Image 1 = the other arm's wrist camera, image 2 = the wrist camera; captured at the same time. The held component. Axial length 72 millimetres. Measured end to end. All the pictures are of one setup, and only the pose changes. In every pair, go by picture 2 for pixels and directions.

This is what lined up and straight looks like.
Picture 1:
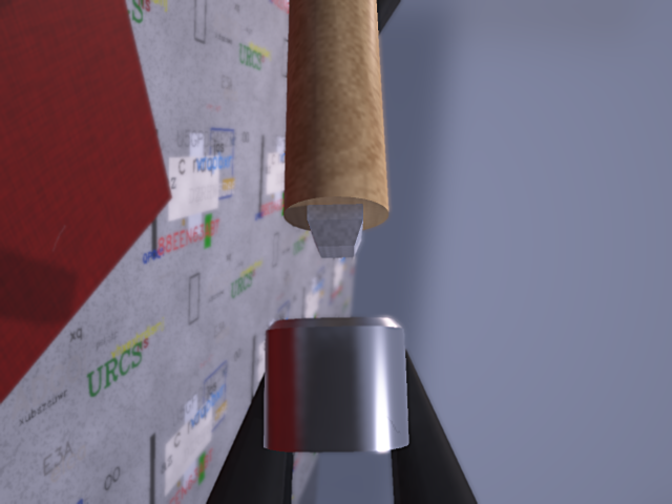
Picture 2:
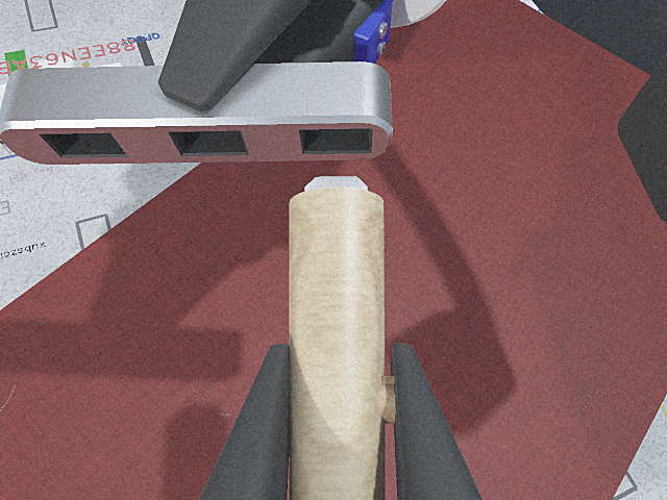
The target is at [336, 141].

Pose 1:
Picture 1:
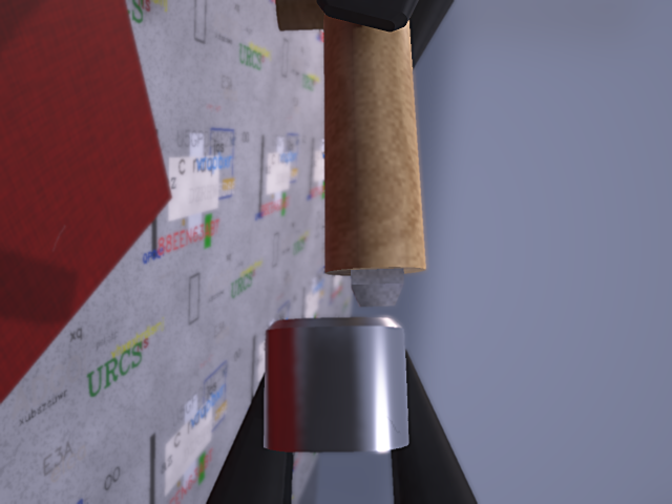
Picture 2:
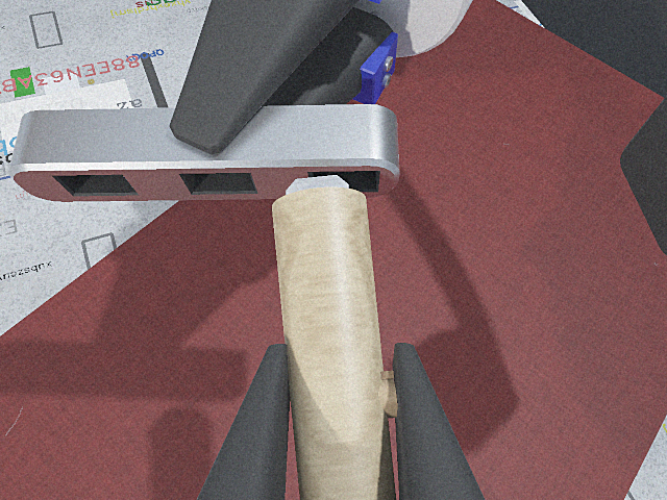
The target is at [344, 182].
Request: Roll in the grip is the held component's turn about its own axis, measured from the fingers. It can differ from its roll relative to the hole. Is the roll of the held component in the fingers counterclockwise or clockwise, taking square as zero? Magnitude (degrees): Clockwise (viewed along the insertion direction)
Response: 0°

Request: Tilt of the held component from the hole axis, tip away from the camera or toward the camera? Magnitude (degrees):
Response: 0°
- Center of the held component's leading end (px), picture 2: [316, 182]
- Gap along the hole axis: 3.1 mm

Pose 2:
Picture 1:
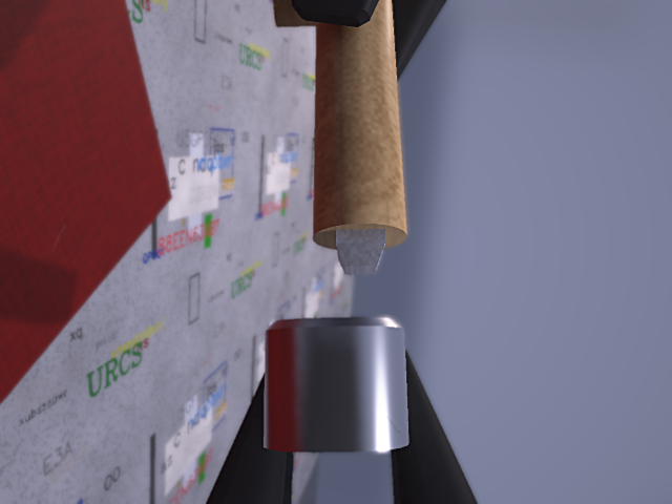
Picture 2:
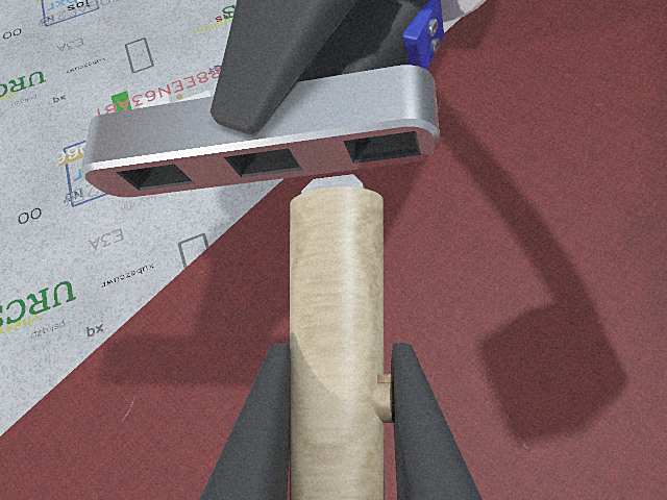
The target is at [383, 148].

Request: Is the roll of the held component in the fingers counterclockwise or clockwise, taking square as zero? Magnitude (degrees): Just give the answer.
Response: Counterclockwise, 13°

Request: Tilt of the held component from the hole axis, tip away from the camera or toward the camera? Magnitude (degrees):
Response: 0°
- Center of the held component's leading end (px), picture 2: [336, 182]
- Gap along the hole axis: 9.7 mm

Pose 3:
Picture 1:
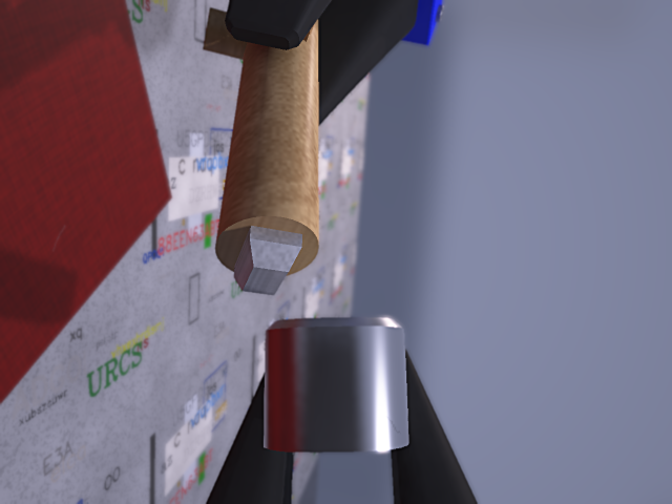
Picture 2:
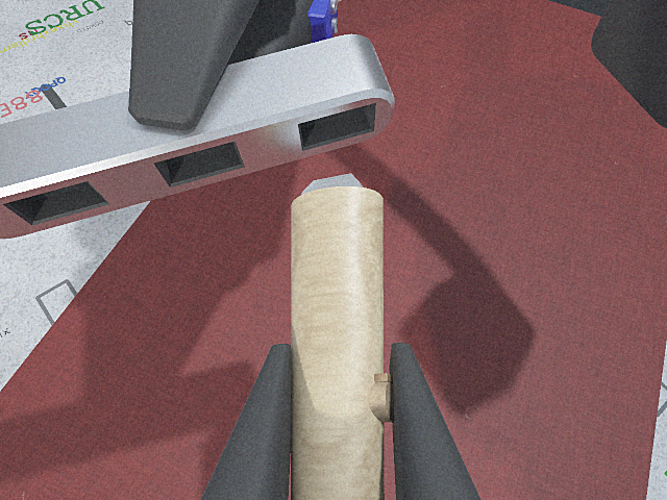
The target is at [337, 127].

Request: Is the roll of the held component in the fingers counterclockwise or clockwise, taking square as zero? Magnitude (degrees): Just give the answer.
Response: Counterclockwise, 20°

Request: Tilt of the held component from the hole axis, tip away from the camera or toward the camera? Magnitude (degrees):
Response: Away, 3°
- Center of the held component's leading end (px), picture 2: [336, 181]
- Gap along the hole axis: 6.8 mm
